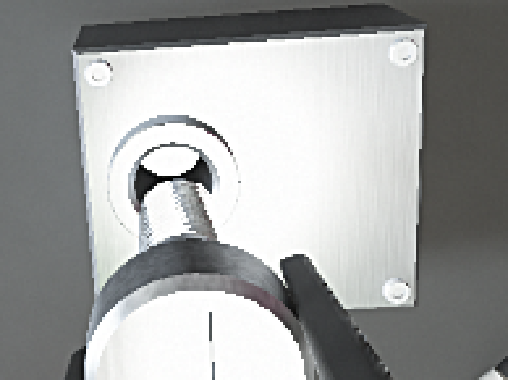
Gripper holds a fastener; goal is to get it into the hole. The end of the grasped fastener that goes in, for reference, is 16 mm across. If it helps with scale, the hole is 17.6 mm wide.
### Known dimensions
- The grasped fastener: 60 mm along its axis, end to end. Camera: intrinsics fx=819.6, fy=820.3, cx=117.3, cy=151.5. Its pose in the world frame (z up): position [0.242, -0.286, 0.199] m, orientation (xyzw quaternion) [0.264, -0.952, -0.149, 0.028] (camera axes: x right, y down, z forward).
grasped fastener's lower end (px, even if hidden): (177, 215)
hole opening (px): (173, 186)
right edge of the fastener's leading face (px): (213, 211)
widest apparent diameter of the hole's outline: 80 px
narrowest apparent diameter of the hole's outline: 75 px
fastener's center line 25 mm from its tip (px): (184, 269)
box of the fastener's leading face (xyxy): [141, 181, 213, 248]
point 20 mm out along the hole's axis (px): (177, 221)
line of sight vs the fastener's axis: 21.7°
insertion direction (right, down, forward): [0.02, -0.30, 0.95]
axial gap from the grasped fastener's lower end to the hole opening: 17.0 mm
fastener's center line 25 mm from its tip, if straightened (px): (184, 269)
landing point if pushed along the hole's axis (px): (174, 186)
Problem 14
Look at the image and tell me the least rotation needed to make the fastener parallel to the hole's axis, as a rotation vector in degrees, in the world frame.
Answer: [0, 0, 0]
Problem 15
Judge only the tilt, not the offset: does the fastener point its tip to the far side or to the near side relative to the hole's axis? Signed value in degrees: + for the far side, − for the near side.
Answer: 0.3
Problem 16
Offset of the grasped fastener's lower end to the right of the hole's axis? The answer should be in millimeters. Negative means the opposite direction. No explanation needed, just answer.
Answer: 0.2
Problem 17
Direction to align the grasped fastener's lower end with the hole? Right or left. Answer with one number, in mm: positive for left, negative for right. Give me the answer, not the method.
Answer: 0.2
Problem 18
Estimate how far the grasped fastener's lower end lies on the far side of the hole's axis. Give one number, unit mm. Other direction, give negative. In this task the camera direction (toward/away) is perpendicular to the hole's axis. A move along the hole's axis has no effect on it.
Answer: -0.1
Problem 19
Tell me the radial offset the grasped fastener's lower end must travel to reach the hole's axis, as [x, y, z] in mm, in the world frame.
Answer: [0.1, 0.2, 0.0]
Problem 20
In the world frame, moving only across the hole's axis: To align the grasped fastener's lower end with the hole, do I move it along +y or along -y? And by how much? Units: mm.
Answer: 0.2 mm +y
